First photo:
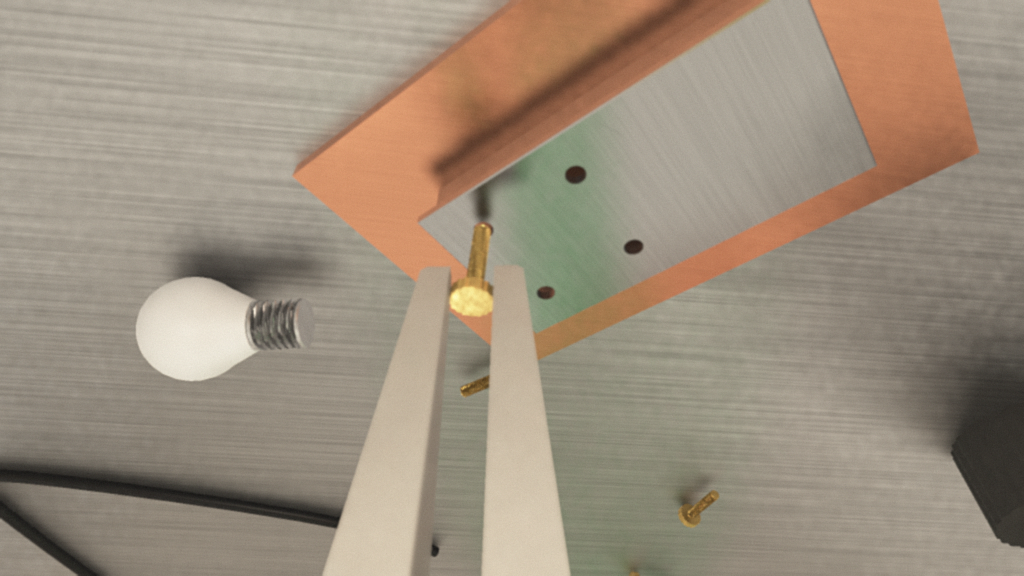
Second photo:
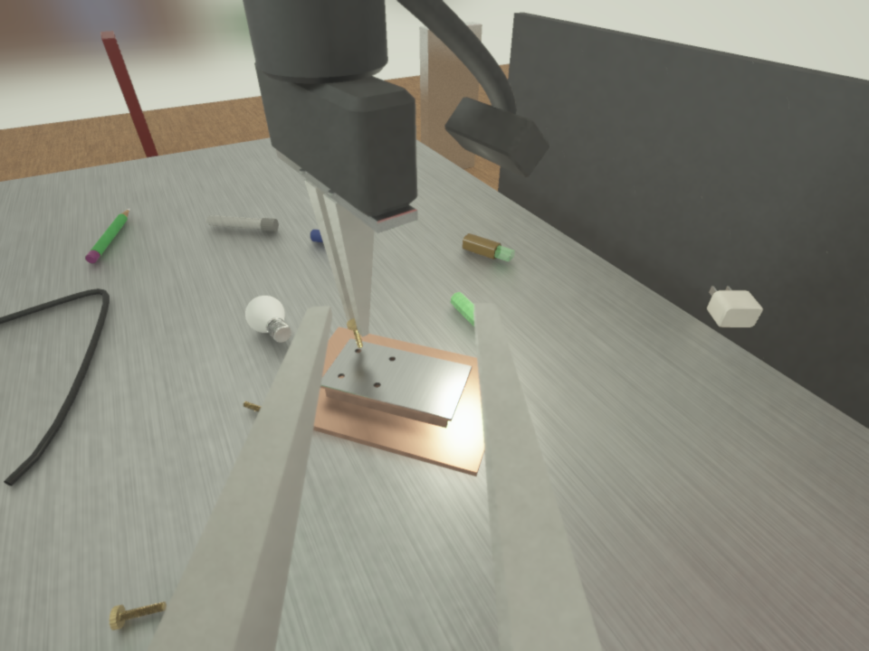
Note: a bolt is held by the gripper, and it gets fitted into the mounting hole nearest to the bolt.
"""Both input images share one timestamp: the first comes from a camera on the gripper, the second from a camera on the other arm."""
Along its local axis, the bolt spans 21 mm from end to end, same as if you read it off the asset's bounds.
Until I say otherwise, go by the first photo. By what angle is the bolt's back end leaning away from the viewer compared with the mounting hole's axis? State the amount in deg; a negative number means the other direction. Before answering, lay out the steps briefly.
If it were straight, the bolt would be seen about 39° from end-on
It's seen about 45° from end-on
Its back end leans 45 - 39 = 6° away from the viewer, so its tip points toward the viewer
Answer: 6
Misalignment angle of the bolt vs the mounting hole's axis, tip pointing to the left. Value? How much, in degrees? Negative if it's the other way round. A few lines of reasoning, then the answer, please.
Tip at (482, 230)
20 mm back along its center line: (472, 298)
If it were straight, that would be at (479, 292)
The difference has a component of 6.4 px to the left
At about 4.89 px/mm, that's 6.4 / 4.89 = 1.3 mm
Its back end leans asin(1.3 / 20) = 4° that way, so its tip points to the right
Answer: -4
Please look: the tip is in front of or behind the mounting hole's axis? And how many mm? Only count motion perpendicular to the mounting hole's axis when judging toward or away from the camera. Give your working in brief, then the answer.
The first photo: tip at (482, 230), mounting hole at (483, 230)
The second photo: tip at (360, 346), mounting hole at (358, 350)
Let g be the gap along the axis, d the offset away from the first photo's camera, and s the offset to the right in the first photo
s ≈ -0.3 mm
In the first photo it looks 0.2 mm out along the axis: 0.63 g + 0.78 d = 0.2
In the second photo it looks 2.9 mm out along the axis: 0.74 g - 0.22 d - 0.63 s = 2.9
Solving: g = 3.0 mm, d = -2.2 mm
Answer: 2.2 mm in front
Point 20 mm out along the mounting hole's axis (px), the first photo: (480, 290)
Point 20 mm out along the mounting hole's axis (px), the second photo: (355, 328)
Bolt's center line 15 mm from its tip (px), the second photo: (355, 329)
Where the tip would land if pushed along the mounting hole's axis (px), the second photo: (360, 349)
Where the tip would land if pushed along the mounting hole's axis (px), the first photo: (482, 222)
